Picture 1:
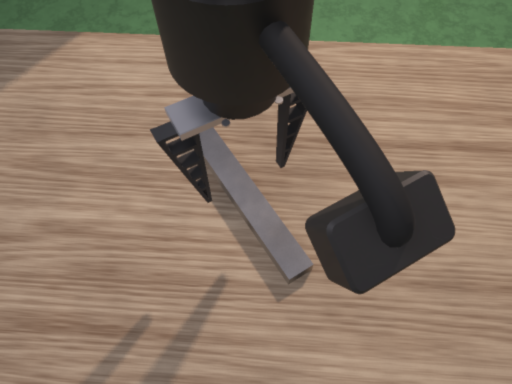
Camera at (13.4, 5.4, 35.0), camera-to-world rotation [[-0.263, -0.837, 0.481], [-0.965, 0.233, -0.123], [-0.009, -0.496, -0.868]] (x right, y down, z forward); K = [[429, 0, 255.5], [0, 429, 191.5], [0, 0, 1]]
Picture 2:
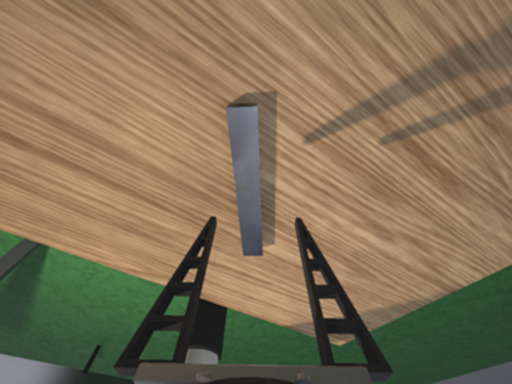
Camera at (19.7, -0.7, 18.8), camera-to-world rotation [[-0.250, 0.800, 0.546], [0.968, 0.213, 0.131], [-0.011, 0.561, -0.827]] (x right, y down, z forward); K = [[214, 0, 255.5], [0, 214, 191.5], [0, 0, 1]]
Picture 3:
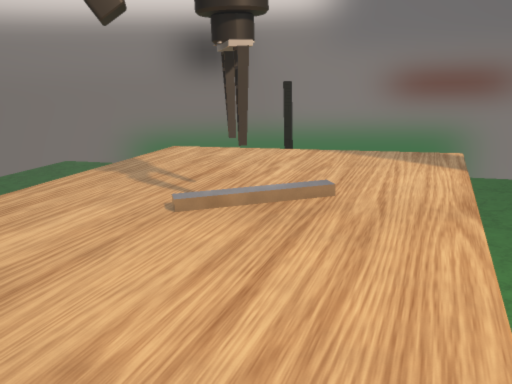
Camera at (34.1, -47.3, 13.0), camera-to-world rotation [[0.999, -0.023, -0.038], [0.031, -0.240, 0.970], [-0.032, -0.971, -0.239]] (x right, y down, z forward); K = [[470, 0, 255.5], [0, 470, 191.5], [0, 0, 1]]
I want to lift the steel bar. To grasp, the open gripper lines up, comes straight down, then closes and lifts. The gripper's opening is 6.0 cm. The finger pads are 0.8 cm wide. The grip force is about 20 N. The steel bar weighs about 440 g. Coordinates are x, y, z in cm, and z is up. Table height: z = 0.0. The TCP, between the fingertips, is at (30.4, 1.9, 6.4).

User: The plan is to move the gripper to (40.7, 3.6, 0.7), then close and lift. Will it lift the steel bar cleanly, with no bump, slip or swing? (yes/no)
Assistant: no

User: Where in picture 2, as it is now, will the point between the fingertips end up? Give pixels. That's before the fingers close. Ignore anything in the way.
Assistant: (249, 252)

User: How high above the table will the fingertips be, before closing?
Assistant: 0.7 cm

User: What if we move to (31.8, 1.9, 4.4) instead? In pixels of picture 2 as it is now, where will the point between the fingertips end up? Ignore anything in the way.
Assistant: (252, 217)

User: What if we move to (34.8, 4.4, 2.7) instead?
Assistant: (268, 231)
